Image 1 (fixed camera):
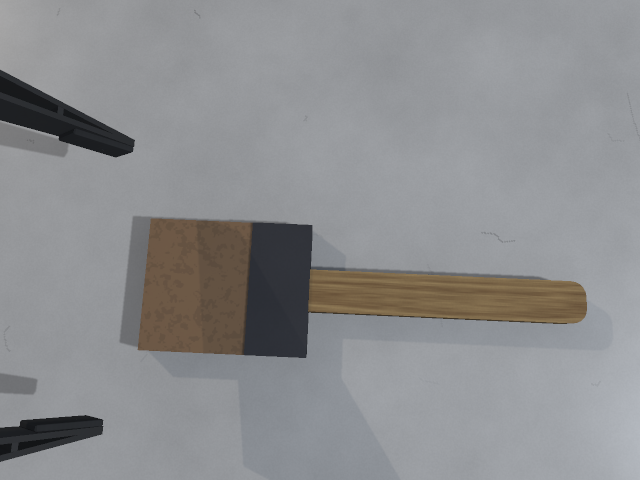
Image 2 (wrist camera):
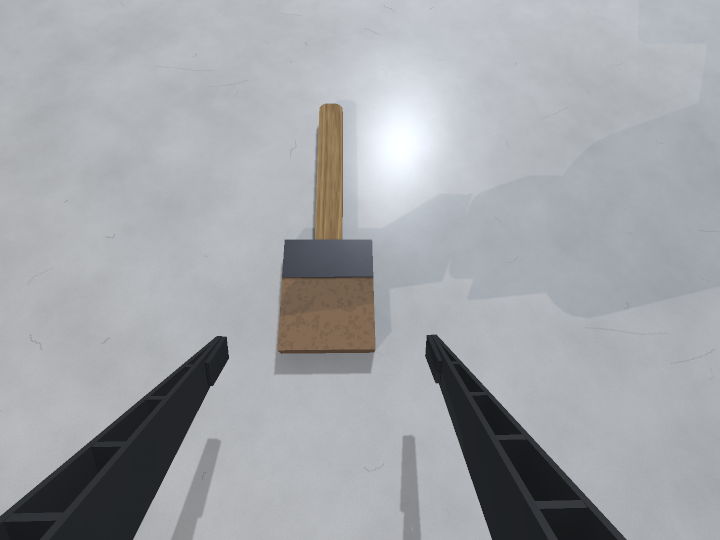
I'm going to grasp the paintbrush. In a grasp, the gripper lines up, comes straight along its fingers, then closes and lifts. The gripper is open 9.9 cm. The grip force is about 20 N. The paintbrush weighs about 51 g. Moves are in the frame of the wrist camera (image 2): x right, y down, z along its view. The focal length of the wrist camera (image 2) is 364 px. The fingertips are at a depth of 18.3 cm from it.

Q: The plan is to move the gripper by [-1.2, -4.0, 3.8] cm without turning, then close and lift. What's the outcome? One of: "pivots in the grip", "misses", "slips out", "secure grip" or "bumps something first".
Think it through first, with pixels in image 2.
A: Open fingertips: [231, 266] and [394, 266]
Their height above the table: 2.1 cm
Way in: clear.
Between the pads: nothing. They close 0.5 cm short of it.
Answer: misses
